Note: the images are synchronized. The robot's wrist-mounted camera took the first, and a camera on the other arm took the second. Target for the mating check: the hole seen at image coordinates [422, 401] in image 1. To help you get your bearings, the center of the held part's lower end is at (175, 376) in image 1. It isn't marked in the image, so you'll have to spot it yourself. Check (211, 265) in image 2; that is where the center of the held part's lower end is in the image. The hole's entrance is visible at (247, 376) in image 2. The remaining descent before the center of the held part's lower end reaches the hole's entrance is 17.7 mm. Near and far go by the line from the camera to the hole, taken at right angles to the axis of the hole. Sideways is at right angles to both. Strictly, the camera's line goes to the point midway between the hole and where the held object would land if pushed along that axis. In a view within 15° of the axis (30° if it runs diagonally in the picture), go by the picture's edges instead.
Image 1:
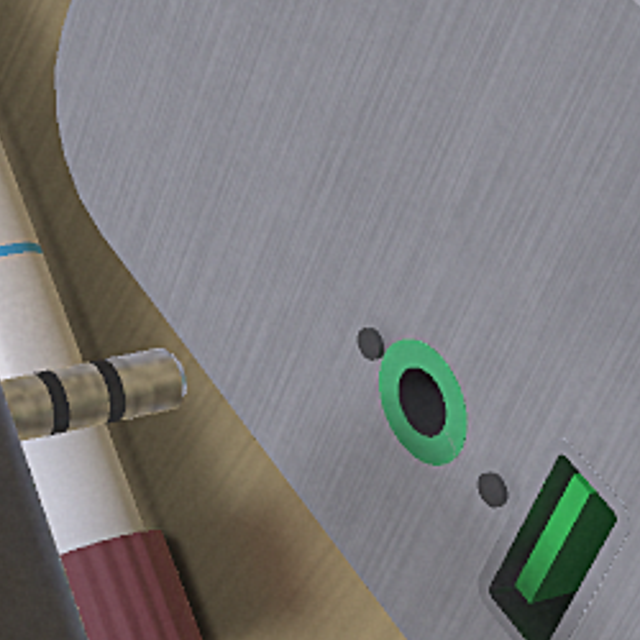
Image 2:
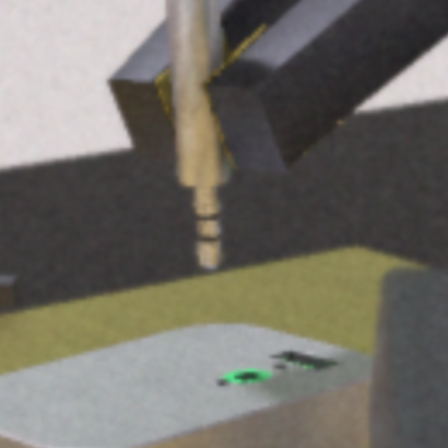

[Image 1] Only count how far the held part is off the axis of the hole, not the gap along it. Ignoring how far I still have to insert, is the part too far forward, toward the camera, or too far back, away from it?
It's too far forward.
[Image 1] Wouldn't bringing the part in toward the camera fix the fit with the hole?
No
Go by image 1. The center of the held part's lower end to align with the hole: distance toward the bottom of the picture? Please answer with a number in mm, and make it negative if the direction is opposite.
4.4
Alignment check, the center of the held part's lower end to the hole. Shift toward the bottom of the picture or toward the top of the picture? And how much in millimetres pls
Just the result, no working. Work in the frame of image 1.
4.4 mm down
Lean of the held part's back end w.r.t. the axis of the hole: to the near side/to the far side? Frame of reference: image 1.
Far side
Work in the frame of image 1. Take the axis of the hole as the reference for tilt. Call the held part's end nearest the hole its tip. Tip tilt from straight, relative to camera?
5° toward the camera.
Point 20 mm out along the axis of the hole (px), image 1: (143, 465)
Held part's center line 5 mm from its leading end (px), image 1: (97, 392)
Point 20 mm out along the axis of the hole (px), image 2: (239, 251)
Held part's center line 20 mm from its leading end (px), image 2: (202, 141)
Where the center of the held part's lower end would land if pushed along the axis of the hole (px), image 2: (218, 374)
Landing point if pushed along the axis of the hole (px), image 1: (421, 323)
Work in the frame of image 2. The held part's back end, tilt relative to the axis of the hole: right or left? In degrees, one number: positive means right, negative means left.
0
